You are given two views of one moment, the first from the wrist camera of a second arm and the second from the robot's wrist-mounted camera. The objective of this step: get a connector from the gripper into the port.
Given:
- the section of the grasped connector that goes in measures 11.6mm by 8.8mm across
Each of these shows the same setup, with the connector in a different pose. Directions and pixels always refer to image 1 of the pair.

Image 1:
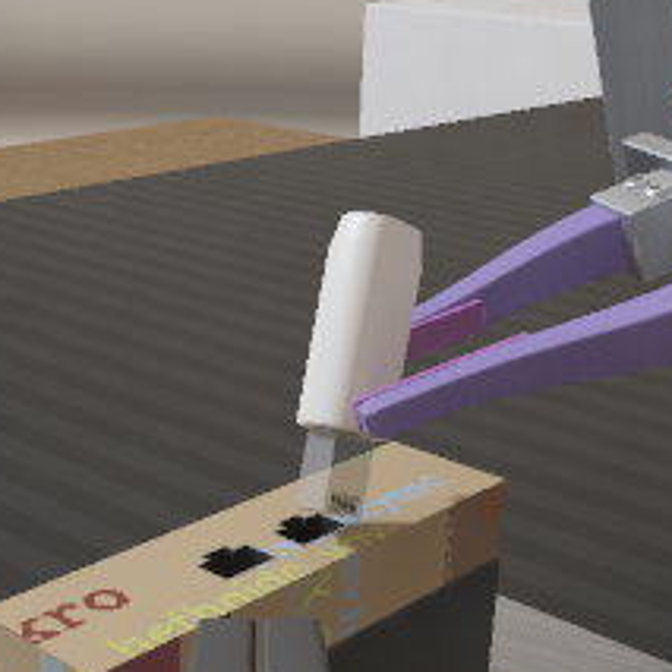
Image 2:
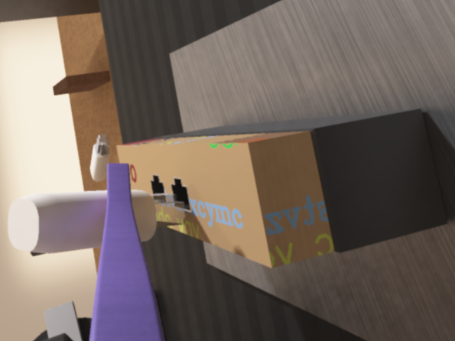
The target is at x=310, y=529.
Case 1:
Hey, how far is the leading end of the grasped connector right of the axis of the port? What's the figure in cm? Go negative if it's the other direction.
0.32
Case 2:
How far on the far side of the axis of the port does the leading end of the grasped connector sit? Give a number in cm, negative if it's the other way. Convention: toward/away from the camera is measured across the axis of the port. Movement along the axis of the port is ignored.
-0.21
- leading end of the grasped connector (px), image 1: x=327, y=513

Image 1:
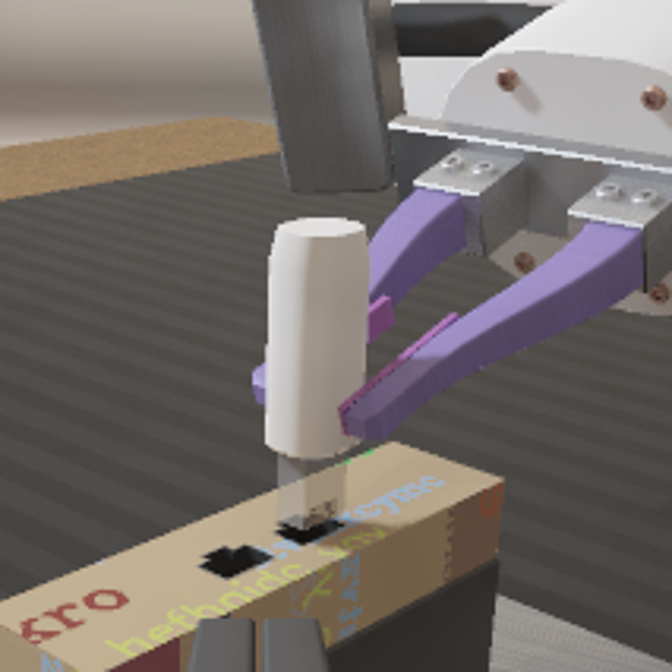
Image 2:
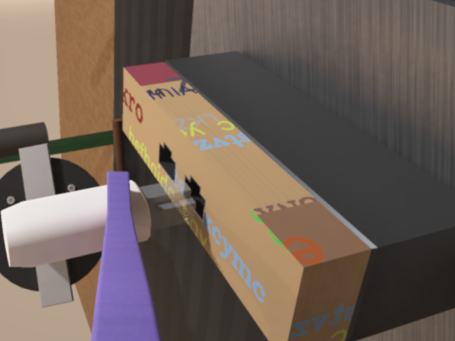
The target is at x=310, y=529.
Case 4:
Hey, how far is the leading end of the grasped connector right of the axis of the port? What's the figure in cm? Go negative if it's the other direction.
0.00
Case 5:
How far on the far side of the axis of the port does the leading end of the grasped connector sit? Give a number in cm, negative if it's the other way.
0.00
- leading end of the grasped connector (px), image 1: x=310, y=517

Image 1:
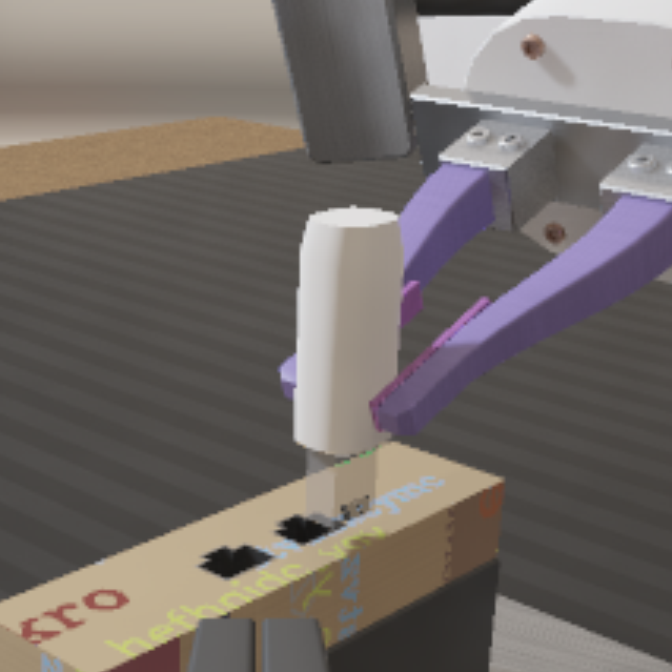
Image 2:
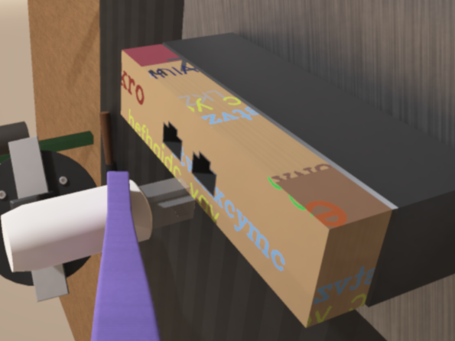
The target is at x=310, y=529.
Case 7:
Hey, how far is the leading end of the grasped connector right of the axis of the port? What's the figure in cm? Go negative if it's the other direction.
0.54
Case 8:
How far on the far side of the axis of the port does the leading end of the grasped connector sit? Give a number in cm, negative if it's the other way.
-0.51
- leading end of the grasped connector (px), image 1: x=339, y=515
